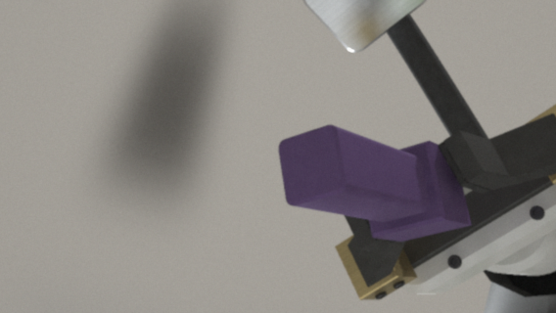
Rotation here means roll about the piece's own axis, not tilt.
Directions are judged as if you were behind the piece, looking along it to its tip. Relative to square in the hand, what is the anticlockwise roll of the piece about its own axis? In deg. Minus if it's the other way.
17.5
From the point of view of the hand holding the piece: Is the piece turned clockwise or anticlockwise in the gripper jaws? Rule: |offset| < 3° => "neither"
anticlockwise
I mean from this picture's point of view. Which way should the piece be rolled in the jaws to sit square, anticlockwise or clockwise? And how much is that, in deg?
17.5° anticlockwise
